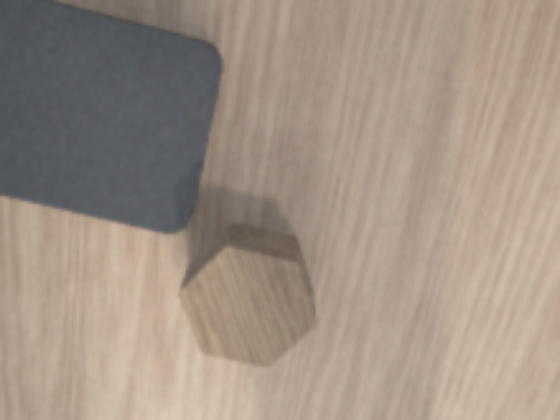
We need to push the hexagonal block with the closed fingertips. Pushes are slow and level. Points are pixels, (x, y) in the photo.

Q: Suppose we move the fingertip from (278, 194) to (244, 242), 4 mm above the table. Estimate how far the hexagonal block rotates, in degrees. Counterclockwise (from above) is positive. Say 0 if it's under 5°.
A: 17
